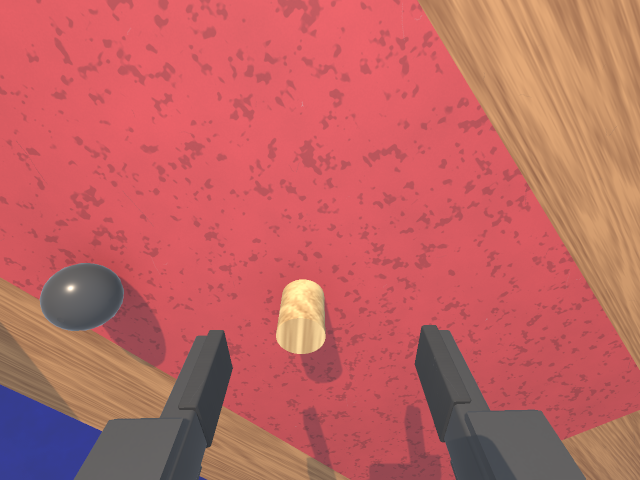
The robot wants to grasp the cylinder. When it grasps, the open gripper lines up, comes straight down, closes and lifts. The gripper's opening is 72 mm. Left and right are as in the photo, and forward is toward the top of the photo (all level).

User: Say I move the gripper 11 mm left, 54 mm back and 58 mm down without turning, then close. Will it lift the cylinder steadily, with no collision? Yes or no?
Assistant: Yes

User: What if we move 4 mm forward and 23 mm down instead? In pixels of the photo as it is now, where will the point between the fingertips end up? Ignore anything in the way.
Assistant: [322, 299]

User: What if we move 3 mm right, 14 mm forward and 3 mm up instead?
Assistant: [332, 327]

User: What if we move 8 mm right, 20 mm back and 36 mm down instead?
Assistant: [337, 320]
